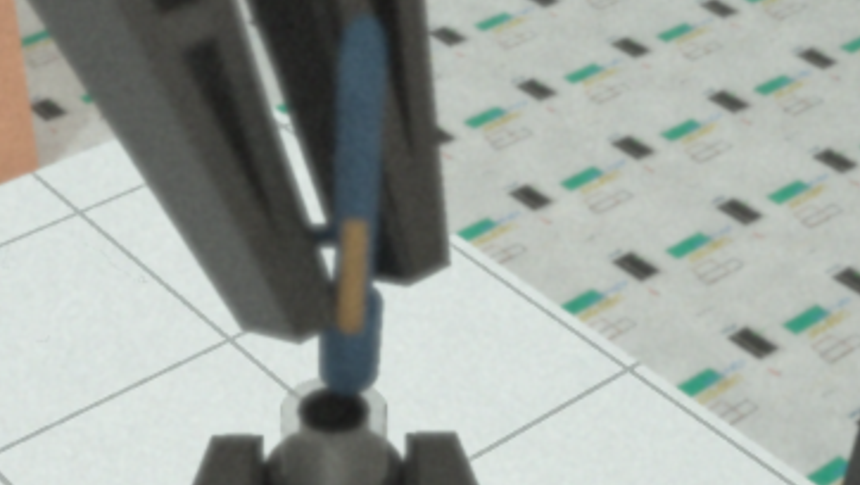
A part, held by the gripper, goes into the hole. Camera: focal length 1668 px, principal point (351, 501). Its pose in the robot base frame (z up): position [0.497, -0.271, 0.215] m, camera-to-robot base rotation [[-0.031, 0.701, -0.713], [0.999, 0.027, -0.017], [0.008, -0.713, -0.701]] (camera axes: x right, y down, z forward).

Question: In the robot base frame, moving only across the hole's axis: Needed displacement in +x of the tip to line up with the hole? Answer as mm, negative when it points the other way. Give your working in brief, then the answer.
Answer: Move right ≈ -1.2 mm, along [-0.04, 1.00, 0.01]
Move away from the camera ≈ -3.9 mm, along [-1.00, -0.04, 0.00]
x: -1.2 × -0.04 + -3.9 × -1.0 = 3.9 mm
=> +3.9

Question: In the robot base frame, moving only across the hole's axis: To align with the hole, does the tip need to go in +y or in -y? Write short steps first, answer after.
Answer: Move right ≈ -1.2 mm, along [-0.04, 1.00, 0.01]
Move away from the camera ≈ -3.9 mm, along [-1.00, -0.04, 0.00]
y: -1.2 × 1.0 + -3.9 × -0.04 = -1.0 mm
=> -y

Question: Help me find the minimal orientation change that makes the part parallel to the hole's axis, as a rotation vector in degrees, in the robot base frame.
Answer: [2, -10, 0]

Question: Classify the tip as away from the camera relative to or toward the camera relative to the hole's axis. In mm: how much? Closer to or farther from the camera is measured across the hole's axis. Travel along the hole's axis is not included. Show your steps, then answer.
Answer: Tip at (348, 372), hole at (333, 410)
Gap along the axis ≈ 0.5 mm
Pushed straight in, it lands at (348, 377)
Its miss has a component of 32.6 px away from the camera
Scale that way ≈ 8.39 px/mm
Offset = 32.6 / 8.39 = 3.9 mm
=> Away, 3.9 mm

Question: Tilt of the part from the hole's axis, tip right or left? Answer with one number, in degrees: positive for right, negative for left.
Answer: -2

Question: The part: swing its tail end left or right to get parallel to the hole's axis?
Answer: Left

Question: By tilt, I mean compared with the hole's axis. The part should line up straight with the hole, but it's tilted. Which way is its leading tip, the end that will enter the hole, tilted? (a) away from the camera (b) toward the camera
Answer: a

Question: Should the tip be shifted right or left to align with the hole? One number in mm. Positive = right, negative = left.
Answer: -1.2

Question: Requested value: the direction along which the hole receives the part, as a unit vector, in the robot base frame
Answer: [0.00, 0.01, -1.00]

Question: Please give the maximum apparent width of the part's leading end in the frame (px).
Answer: 60 px

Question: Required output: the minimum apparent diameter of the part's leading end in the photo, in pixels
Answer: 46 px

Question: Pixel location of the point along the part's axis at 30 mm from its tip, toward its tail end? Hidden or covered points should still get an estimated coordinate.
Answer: (362, 65)

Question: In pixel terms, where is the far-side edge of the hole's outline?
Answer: (333, 387)

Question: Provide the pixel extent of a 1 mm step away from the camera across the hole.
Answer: 8.6

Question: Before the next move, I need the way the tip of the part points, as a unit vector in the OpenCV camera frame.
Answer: [-0.03, 0.59, 0.81]

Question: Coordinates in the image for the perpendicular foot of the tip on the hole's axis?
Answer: (333, 404)
